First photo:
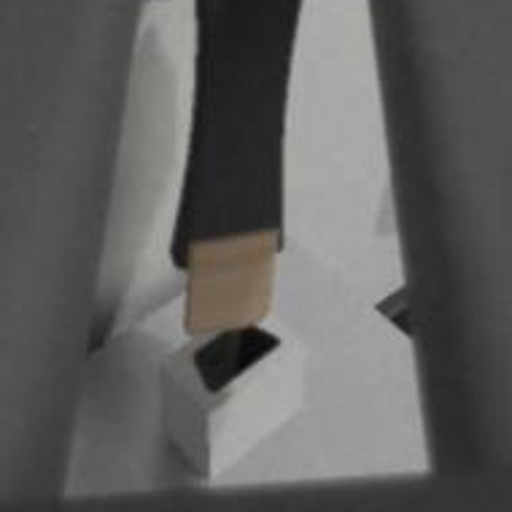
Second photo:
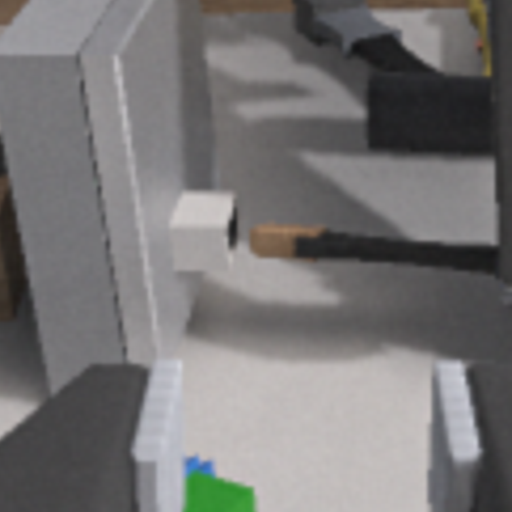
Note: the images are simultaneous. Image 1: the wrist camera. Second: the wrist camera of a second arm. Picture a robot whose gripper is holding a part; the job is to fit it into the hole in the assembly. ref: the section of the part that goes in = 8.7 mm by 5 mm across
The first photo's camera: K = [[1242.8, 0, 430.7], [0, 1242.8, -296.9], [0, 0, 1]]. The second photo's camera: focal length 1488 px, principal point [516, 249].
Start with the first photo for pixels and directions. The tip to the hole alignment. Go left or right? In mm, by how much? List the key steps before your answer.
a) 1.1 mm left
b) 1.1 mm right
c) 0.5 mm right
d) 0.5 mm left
Tip at [221, 315], hole at [232, 352]
Gap along the axis ≈ 3.6 mm
Pushed straight in, it lands at [221, 342]
Its miss has a component of 10.8 px left
Scale that way ≈ 10.22 px/mm
Offset = 10.8 / 10.22 = 1.1 mm
Answer: b
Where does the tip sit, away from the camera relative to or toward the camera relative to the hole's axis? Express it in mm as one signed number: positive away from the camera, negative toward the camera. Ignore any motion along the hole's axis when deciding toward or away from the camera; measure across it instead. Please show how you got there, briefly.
The first photo: tip at [221, 315], hole at [232, 352]
The second photo: tip at [255, 239], hole at [232, 230]
Let g be the gap along the axis, d the offset away from the first photo's camera, and s the offset to the right in the first photo
s ≈ -1.1 mm
In the first photo it looks 3.3 mm out along the axis: 0.67 g + 0.75 d = 3.3
In the second photo it looks 3.7 mm out along the axis: 0.98 g - 0.03 d - 0.18 s = 3.7
Solving: g = 3.6 mm, d = 1.2 mm
Answer: 1.2
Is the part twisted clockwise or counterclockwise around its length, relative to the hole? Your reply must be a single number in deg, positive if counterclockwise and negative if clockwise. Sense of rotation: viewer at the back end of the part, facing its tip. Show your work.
Across its tip, its midline runs from [185, 322] to [256, 307]
Matched to the hole, that would run from [191, 332] to [250, 298]
So it's rolled about 23° clockwise
Answer: -23
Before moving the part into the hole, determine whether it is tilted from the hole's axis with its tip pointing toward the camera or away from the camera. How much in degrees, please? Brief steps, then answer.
If it were straight, the part would be seen about 43° from end-on
It's seen about 49° from end-on
Its back end leans 49 - 43 = 6° away from the camera, so its tip points toward the camera
Answer: Toward, 6°
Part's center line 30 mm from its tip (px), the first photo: [245, 44]
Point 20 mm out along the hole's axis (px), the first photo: [232, 191]
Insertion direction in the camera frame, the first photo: [-0.06, 0.93, 0.35]
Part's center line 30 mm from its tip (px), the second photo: [437, 254]
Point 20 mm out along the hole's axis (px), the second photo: [355, 230]
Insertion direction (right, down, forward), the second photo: [-1.00, 0.00, 0.00]
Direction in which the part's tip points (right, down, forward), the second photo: [-0.99, -0.08, 0.09]
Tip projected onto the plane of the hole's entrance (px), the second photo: [233, 239]
